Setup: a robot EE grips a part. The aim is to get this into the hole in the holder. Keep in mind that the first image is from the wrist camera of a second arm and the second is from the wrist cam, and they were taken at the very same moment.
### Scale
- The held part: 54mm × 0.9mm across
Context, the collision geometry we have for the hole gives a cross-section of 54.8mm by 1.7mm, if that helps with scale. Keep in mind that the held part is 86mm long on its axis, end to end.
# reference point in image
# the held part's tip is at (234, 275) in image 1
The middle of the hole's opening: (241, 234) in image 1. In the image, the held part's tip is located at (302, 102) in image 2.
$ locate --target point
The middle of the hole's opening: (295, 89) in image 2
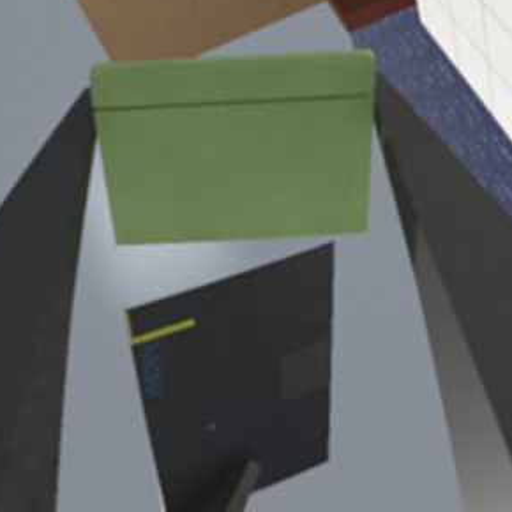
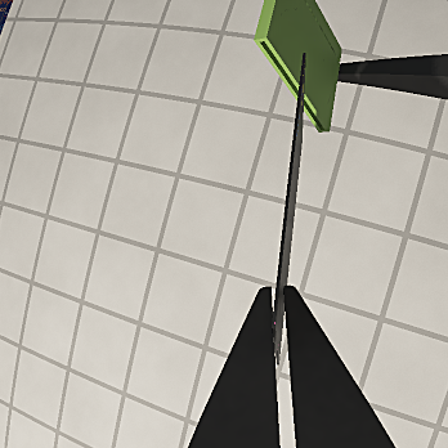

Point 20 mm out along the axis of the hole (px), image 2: (286, 136)
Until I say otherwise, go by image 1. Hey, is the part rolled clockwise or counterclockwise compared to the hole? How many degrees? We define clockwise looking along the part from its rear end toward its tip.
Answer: 24° clockwise
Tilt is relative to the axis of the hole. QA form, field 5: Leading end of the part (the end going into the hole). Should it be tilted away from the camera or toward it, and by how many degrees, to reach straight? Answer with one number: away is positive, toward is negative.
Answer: -3°
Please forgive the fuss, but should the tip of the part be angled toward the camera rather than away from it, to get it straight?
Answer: Yes
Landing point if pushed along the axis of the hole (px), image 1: (232, 248)
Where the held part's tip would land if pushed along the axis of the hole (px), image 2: (305, 84)
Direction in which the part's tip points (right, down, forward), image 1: [-0.03, -0.91, -0.42]
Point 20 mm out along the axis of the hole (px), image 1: (244, 297)
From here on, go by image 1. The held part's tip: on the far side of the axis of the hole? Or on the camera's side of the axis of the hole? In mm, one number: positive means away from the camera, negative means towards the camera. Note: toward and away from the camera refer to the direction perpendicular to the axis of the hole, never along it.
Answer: -5
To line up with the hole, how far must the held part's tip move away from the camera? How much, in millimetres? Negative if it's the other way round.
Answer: 5
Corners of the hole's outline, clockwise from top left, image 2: (260, 43), (265, 42), (324, 129), (320, 129)
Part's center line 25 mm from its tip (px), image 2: (295, 164)
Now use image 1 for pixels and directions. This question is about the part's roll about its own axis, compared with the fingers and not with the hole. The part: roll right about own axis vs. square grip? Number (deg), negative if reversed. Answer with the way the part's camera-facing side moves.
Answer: 0
